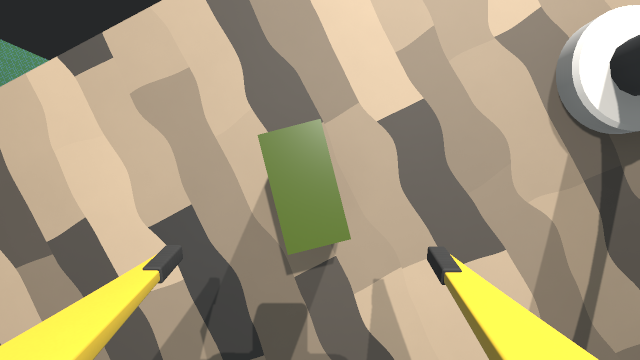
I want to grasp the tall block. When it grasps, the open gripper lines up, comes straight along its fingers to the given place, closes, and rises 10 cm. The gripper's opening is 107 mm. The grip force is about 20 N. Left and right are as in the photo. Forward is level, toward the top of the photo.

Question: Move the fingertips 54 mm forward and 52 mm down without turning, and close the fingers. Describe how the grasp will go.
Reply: It's held firmly, and lifts cleanly.

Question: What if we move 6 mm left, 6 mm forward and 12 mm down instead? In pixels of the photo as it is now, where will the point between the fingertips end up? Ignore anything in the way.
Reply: [292, 233]

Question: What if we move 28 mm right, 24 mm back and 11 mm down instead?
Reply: [365, 299]
